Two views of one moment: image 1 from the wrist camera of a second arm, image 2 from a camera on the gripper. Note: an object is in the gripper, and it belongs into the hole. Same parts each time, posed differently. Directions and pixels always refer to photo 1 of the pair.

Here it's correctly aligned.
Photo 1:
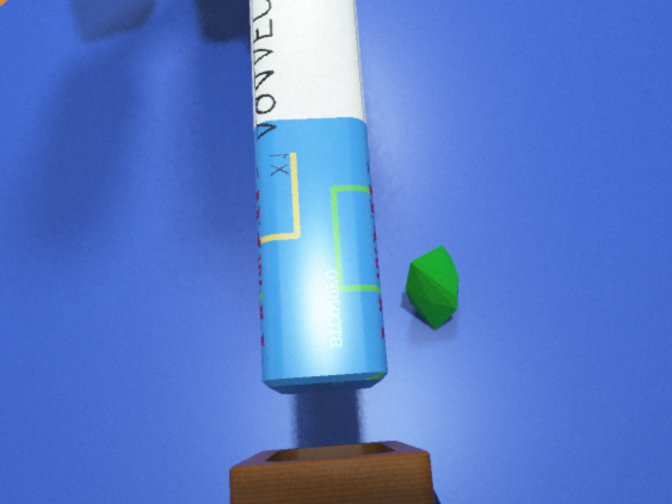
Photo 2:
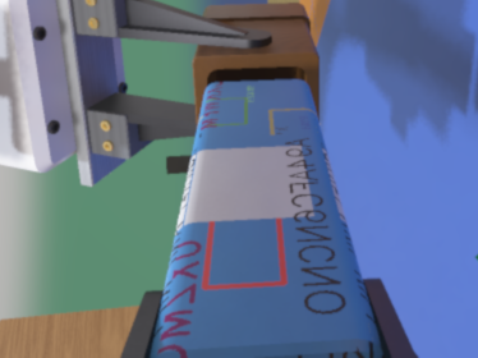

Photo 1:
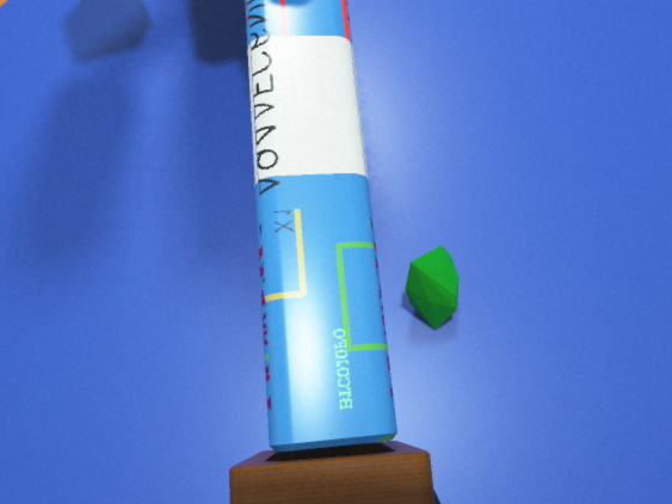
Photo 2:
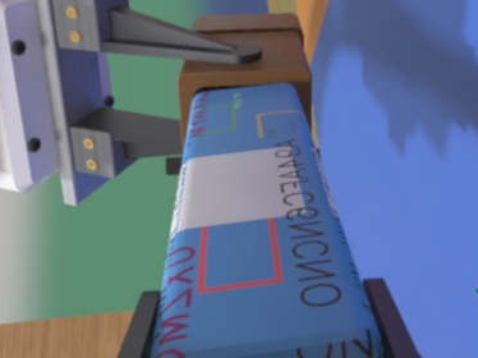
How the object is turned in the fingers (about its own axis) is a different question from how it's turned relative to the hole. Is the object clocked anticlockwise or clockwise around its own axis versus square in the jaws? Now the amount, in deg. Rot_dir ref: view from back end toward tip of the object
Anticlockwise, 3.8°

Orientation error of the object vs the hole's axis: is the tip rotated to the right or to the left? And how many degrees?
Right, 1.4°

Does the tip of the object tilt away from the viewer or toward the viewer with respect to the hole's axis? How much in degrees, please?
Toward, 2.2°

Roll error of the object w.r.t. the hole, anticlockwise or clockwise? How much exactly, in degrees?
Anticlockwise, 3.7°

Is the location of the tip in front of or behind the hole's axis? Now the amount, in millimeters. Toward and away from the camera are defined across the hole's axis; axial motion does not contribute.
Behind, 0.1 mm

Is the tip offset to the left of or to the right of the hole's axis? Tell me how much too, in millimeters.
0.0 mm
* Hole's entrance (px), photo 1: (330, 451)
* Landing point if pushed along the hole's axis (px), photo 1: (330, 451)

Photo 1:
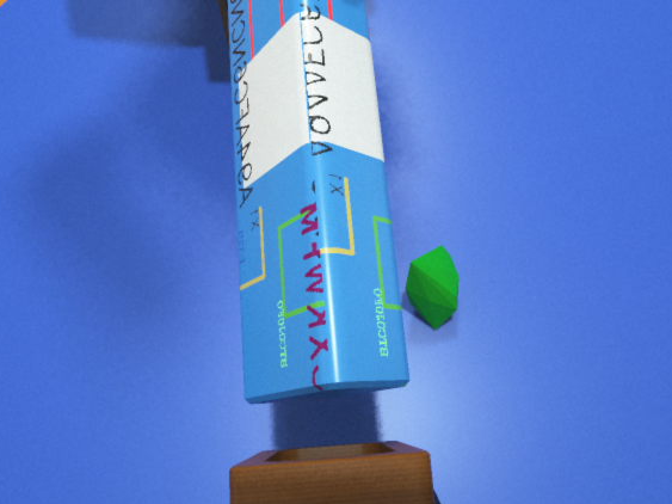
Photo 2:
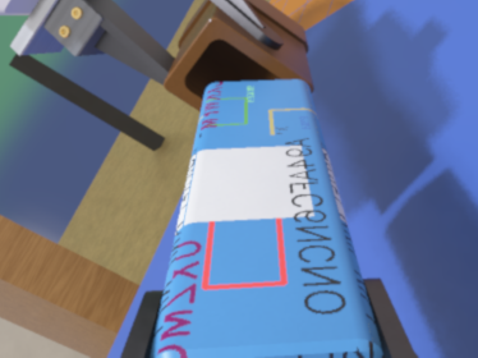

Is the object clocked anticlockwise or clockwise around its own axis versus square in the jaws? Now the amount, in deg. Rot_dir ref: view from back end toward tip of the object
0.0°

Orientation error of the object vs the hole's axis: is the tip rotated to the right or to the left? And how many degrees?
Right, 1.1°

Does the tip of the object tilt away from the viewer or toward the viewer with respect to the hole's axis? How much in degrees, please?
Toward, 0.8°

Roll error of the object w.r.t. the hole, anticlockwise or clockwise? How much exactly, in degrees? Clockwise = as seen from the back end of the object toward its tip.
Anticlockwise, 37.7°

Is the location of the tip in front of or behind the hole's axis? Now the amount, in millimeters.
Behind, 6.9 mm

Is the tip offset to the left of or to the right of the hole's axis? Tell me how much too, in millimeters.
Left, 0.5 mm
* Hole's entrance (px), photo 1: (330, 451)
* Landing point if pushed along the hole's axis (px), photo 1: (327, 448)
